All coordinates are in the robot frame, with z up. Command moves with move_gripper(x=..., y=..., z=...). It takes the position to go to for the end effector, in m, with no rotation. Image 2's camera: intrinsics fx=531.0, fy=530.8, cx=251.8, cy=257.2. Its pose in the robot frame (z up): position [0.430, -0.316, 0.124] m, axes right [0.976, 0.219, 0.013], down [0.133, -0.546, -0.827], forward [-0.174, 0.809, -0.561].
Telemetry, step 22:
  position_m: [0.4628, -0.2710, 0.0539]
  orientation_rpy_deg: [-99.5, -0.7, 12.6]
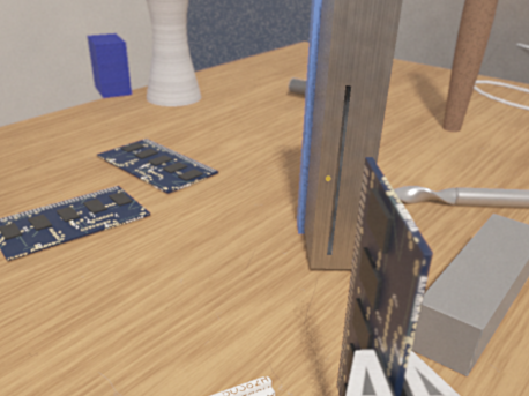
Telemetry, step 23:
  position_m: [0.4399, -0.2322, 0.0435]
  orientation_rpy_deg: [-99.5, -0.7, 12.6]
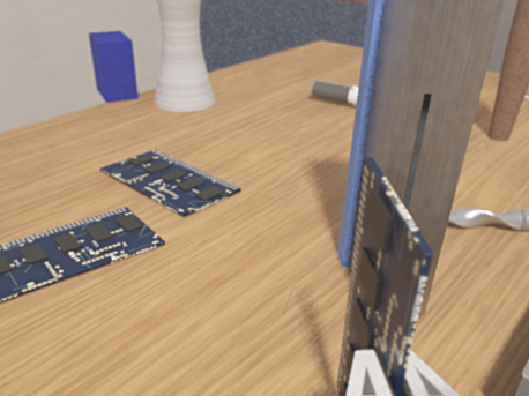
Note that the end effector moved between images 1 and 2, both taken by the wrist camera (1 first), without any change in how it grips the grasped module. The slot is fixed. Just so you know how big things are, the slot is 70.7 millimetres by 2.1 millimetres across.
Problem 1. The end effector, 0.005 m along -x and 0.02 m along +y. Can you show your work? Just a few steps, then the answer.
Now at [0.4399, -0.2322, 0.0435]
Move by [-0.0050, 0.0200, 0.0000]
x: 0.4399 - 0.0050 = 0.4349
y: -0.2322 + 0.0200 = -0.2122
z: 0.0435 + 0.0000 = 0.0435
So: move_gripper(x=0.4349, y=-0.2122, z=0.0435)
